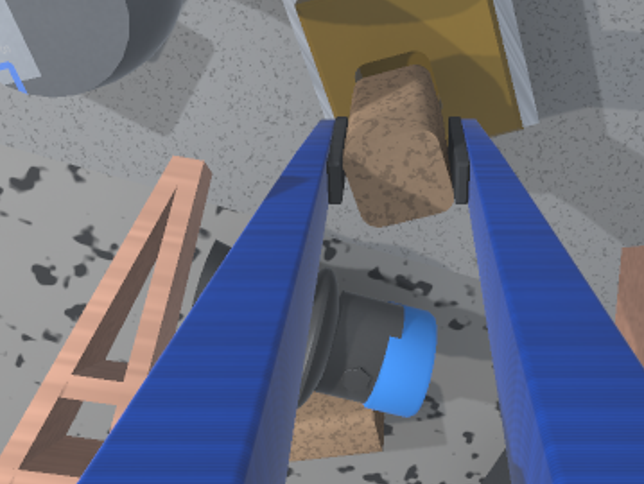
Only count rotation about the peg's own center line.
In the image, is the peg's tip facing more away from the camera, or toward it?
away
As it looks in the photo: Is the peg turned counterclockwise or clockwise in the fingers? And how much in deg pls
16° counterclockwise
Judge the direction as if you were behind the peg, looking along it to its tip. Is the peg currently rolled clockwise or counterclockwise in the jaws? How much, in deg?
16° counterclockwise
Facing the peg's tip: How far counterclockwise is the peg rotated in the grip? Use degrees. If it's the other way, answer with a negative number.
-16
